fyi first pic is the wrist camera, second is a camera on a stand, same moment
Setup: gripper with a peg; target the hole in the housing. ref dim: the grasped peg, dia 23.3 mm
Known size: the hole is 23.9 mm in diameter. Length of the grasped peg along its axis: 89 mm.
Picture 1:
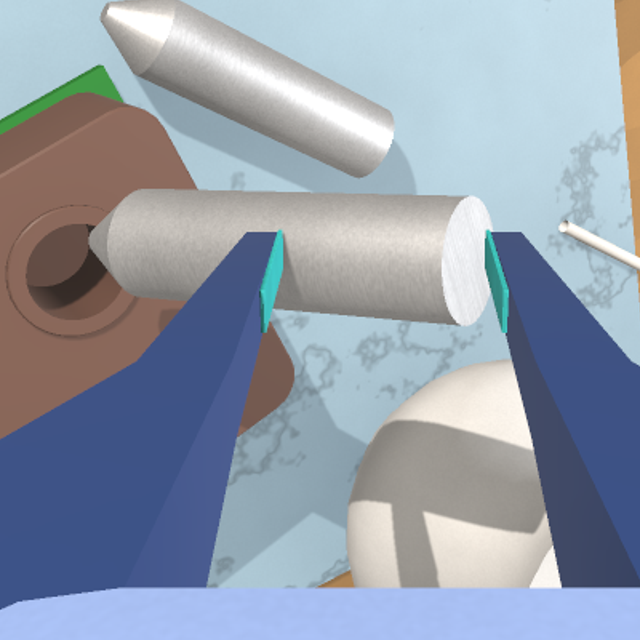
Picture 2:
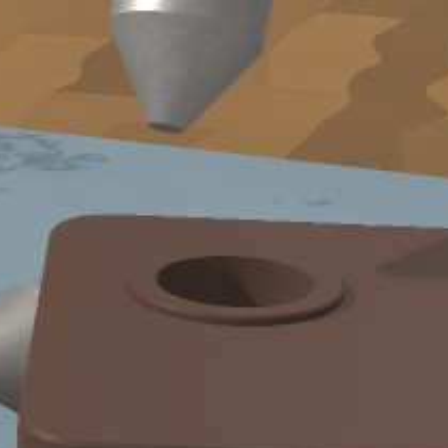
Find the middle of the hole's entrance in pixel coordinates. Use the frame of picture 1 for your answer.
[77, 272]
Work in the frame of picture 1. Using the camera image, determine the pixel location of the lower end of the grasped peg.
[97, 240]
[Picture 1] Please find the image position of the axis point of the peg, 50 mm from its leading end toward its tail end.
[286, 250]
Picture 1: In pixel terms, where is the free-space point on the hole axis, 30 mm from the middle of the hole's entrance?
[114, 305]
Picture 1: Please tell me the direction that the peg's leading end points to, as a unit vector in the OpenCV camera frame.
[-0.88, -0.05, 0.48]
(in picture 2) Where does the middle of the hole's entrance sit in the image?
[235, 281]
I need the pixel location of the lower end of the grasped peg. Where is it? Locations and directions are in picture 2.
[165, 128]
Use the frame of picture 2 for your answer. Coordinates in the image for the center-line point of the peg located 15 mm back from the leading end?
[186, 30]
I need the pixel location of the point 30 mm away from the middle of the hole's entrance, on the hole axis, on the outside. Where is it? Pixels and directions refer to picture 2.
[248, 83]
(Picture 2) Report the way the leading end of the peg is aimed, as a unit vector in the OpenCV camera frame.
[-0.21, 0.97, -0.07]
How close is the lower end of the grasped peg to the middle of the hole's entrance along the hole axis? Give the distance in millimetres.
21 mm
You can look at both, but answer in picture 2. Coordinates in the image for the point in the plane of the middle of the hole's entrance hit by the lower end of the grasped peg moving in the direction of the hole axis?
[158, 266]
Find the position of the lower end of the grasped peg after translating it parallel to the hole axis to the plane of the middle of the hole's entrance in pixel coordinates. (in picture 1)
[71, 221]
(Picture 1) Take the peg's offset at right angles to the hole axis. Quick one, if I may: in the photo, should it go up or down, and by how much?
Down, 13 mm
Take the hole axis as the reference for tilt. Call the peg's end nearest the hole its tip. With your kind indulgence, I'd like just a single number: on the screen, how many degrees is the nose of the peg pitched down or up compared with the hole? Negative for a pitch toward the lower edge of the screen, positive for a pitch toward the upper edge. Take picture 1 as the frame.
-4°
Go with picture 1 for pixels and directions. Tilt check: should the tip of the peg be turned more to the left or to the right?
right
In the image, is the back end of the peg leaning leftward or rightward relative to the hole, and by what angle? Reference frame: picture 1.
Rightward, 31°
